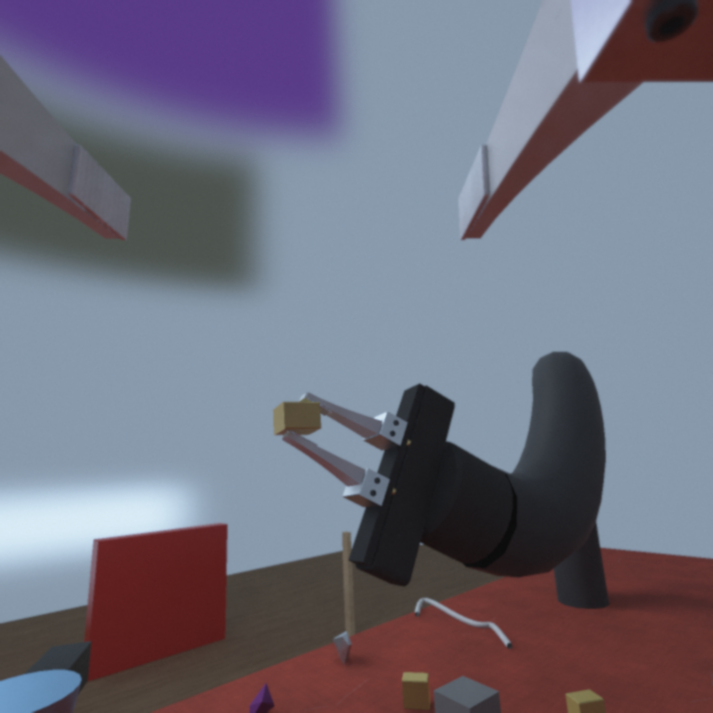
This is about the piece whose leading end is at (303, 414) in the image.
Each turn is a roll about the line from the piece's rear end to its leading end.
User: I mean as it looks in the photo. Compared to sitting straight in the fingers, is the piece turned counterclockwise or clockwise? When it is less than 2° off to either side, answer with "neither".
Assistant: Counterclockwise
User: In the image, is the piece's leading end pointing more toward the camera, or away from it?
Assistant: Toward
